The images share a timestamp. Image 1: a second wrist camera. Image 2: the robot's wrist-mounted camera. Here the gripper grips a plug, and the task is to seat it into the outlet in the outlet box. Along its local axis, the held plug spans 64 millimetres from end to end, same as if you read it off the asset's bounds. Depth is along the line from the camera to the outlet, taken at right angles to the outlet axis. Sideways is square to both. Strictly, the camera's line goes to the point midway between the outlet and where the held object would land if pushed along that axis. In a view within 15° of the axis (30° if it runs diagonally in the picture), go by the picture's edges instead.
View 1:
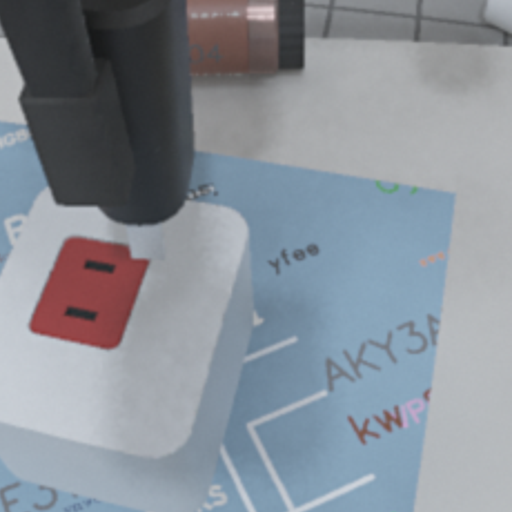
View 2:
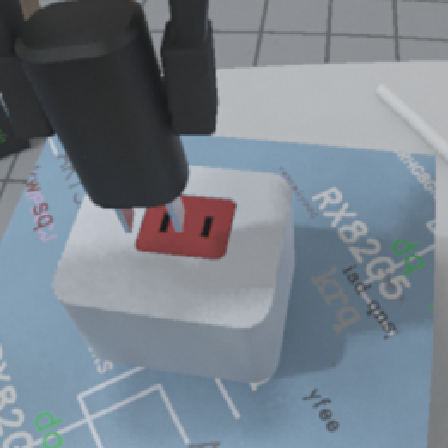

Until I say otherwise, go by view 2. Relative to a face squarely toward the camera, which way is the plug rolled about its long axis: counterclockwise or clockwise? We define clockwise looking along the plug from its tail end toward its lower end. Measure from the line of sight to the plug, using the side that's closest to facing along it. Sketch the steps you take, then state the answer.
Across its lower end, its midline runs from (127, 223) to (183, 221)
Square to the camera, that would run from (129, 234) to (182, 211)
So it's rolled about 25° clockwise
So: Clockwise

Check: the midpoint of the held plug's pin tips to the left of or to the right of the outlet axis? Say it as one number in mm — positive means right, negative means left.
-7.7

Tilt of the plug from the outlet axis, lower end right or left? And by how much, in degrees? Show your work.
Lower end at (155, 222)
50 mm back along its center line: (96, 77)
If it were straight, that would be at (108, 68)
The difference has a component of 12.9 px left
At about 5.27 px/mm, that's 12.9 / 5.27 = 2.4 mm
Its tail end leans asin(2.4 / 50) = 3° that way, so its lower end points right
So: 3° right

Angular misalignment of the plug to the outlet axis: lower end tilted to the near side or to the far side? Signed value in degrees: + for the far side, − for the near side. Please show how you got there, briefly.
If it were straight, the plug would be seen about 38° from end-on
It's seen about 36° from end-on
Its tail end leans 38 - 36 = 2° to the near side, so its lower end points to the far side
So: 2

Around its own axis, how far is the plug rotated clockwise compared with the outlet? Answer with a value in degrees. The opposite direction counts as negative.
-8

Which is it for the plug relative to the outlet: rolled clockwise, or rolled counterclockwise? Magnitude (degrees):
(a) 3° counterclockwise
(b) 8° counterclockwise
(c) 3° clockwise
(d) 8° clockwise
b

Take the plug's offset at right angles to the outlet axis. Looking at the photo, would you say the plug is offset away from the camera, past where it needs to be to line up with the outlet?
No

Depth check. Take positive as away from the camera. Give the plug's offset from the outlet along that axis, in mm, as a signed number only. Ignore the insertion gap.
-16.8

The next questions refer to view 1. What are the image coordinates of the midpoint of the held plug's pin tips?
(154, 228)

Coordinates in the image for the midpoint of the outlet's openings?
(90, 289)

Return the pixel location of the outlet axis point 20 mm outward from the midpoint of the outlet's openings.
(72, 236)

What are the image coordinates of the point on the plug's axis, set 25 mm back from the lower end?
(142, 144)

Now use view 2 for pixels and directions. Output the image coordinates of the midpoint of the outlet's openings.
(186, 224)

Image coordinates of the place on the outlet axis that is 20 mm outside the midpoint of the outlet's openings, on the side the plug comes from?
(174, 181)

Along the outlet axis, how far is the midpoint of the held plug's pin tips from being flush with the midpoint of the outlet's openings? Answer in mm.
26.6 mm

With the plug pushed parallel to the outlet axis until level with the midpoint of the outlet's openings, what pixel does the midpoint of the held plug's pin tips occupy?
(173, 278)

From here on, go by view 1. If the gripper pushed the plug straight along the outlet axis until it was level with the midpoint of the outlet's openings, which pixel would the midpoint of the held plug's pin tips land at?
(170, 302)

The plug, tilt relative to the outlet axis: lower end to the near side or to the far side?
Far side

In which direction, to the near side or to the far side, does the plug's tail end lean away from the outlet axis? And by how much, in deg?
3° to the near side
